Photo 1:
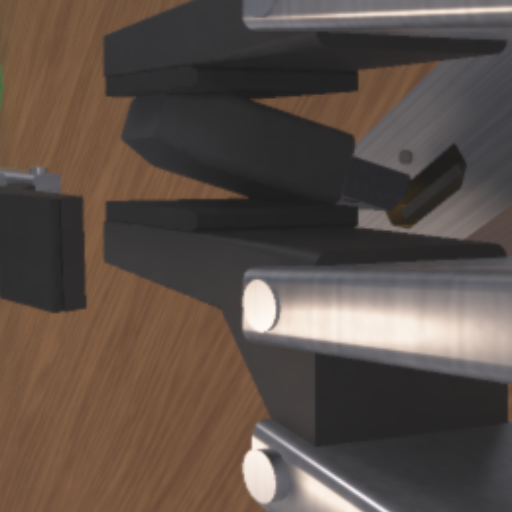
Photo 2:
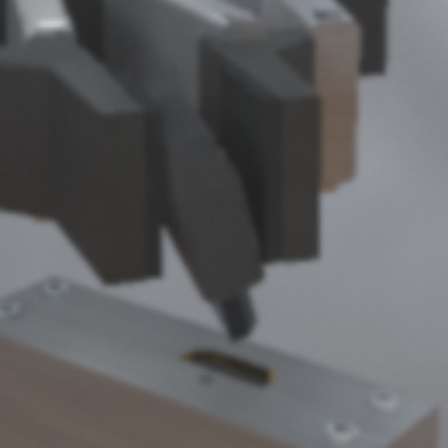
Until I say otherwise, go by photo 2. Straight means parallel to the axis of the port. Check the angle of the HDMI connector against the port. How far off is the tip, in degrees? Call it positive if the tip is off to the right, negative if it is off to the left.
+13.4°
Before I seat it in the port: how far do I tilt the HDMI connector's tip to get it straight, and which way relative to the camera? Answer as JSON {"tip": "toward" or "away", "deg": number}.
{"tip": "toward", "deg": 15.5}
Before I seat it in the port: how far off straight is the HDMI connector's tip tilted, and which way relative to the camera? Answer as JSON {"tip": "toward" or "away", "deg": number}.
{"tip": "away", "deg": 15.5}
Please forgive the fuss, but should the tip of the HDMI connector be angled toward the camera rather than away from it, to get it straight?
Yes
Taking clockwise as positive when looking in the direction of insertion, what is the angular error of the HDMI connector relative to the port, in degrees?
34.8°
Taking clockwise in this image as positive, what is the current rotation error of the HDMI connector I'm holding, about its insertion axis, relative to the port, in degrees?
+34.8°
